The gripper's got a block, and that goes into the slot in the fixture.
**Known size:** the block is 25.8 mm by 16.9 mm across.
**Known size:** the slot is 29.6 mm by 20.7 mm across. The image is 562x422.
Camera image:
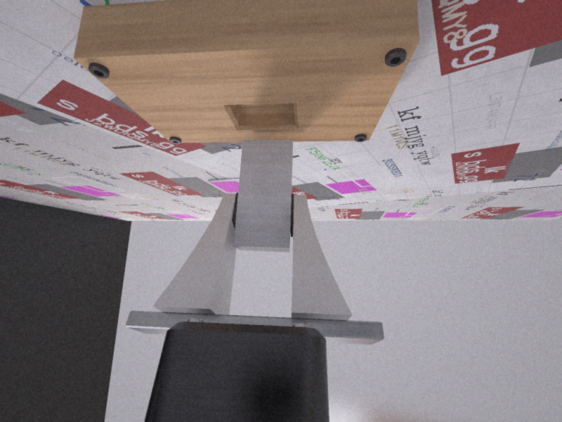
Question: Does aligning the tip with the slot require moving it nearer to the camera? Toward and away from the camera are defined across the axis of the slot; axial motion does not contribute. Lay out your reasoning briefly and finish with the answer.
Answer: Tip at (269, 148), slot at (263, 118)
Gap along the axis ≈ 7.9 mm
Pushed straight in, it lands at (269, 134)
Its miss has a component of 15.9 px further from the camera
Scale that way ≈ 0.93 px/mm
Offset = 15.9 / 0.93 = 17.1 mm
So: yes
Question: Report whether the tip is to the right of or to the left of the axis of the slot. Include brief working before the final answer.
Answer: Tip at (269, 148), slot at (263, 118)
Gap along the axis ≈ 7.9 mm
Pushed straight in, it lands at (269, 134)
Its miss has a component of 6.7 px to the right
Scale that way ≈ 1.94 px/mm
Offset = 6.7 / 1.94 = 3.5 mm
So: right
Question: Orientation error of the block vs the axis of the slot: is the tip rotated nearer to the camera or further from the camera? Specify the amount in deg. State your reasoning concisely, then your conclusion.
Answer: If it were straight, the block would be seen about 67° from end-on
It's seen about 62° from end-on
Its rear end leans 67 - 62 = 5° nearer to the camera, so its tip points further from the camera
So: 5 degrees further
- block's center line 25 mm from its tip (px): (266, 191)
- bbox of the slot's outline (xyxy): [227, 105, 295, 128]
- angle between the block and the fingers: 17 degrees
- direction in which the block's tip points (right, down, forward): [0.04, -0.96, 0.26]
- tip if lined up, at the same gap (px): (262, 133)
